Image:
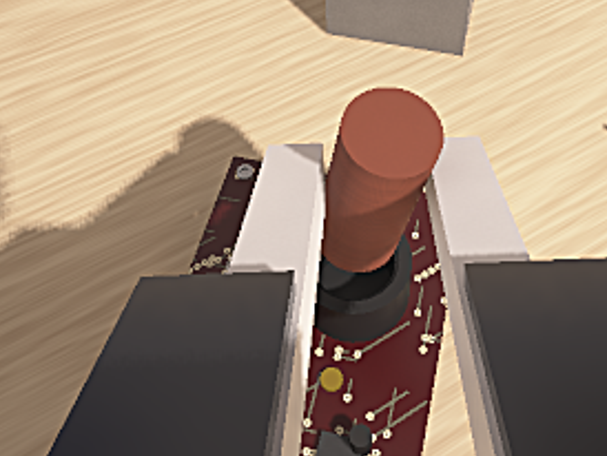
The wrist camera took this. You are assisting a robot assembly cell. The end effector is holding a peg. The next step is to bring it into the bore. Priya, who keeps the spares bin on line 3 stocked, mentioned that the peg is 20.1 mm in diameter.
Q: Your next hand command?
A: Swing the peg's upper end 8.5° left and 6.8° farther from the camera, pivoting on its tip. Shift the peg 1 mm left and 1 mm closer to the camera. Then push it straight in.
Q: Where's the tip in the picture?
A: (356, 231)
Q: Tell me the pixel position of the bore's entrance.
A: (354, 259)
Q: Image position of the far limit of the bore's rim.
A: (353, 223)
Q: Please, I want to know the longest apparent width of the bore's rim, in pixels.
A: 82
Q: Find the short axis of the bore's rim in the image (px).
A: 73
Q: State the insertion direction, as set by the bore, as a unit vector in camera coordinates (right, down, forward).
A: [0.00, 0.63, 0.77]
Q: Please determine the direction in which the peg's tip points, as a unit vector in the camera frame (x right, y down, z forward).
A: [-0.15, 0.54, 0.83]
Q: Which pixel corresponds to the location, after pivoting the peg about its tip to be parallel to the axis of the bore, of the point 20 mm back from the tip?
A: (355, 186)
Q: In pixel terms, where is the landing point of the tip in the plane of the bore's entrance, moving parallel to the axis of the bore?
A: (357, 257)
